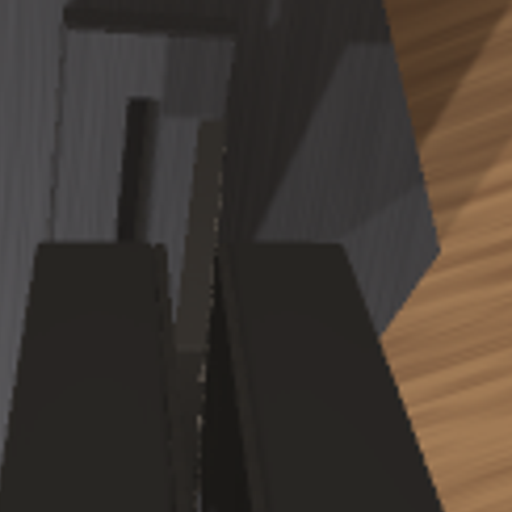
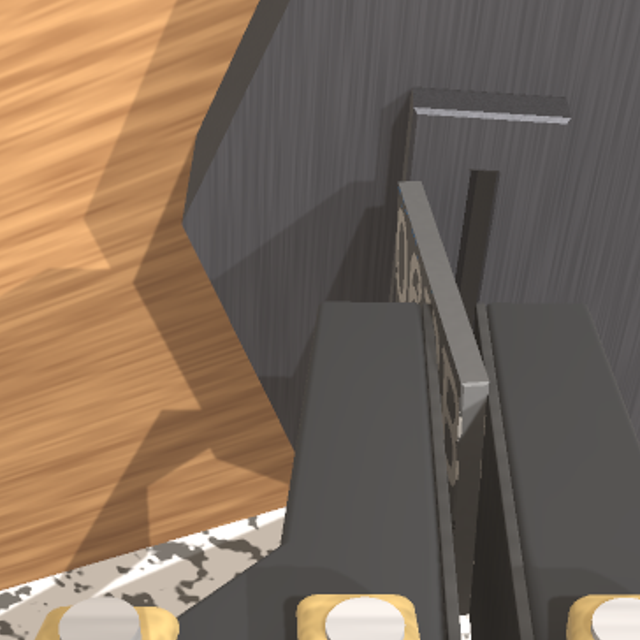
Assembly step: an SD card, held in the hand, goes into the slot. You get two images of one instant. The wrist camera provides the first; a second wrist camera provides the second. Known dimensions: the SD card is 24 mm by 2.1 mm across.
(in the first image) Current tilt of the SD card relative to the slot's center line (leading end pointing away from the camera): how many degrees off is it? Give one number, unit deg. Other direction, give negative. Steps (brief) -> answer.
Leading end at [204, 246]
20 mm back along its center line: [190, 387]
If it were straight, that would be at [225, 371]
The difference has a component of 12.8 px further from the camera
At about 11.32 px/mm, that's 12.8 / 11.32 = 1.1 mm
Its rear end leans asin(1.1 / 20) = 3° that way, so its leading end points nearer to the camera
=> -3

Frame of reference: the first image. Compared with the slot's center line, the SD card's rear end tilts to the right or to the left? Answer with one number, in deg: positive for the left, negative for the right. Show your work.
Leading end at [204, 246]
20 mm back along its center line: [190, 387]
If it were straight, that would be at [225, 371]
The difference has a component of 35.7 px to the left
At about 13.45 px/mm, that's 35.7 / 13.45 = 2.7 mm
Its rear end leans asin(2.7 / 20) = 8° that way, so its leading end points to the right
=> 8

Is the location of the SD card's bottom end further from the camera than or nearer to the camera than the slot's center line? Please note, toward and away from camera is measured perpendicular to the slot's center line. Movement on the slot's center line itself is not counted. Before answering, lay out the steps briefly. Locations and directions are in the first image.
The first image: leading end at [204, 246], slot at [132, 234]
The second image: leading end at [405, 293], slot at [467, 281]
Let g be the gap along the axis, d the offset away from the first image's camera, and s the offset to the right in the first image
s ≈ 6.0 mm
In the first image it looks 1.6 mm out along the axis: 0.45 g + 0.89 d - 0.04 s = 1.6
In the second image it looks 0.5 mm out along the axis: 0.58 g - 0.81 d = 0.5
Solving: g = 2.2 mm, d = 1.0 mm
=> Further

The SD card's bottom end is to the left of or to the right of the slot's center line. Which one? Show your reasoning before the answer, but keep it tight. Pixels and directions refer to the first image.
Leading end at [204, 246], slot at [132, 234]
Gap along the axis ≈ 2.2 mm
Pushed straight in, it lands at [202, 235]
Its miss has a component of 70.0 px to the right
Scale that way ≈ 11.68 px/mm
Offset = 70.0 / 11.68 = 6.0 mm
=> Right

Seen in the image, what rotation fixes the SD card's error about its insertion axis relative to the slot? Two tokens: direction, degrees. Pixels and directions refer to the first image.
clockwise 4

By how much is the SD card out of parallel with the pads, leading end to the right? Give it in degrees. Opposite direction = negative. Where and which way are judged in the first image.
7
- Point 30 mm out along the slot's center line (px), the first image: [148, 429]
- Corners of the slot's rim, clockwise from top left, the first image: [130, 99], [160, 101], [133, 356], [106, 355]
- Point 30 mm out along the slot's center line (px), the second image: [488, 497]
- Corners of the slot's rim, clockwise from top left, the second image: [470, 171], [497, 173], [464, 378], [441, 377]
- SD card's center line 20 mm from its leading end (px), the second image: [441, 417]
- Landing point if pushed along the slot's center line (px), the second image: [405, 280]
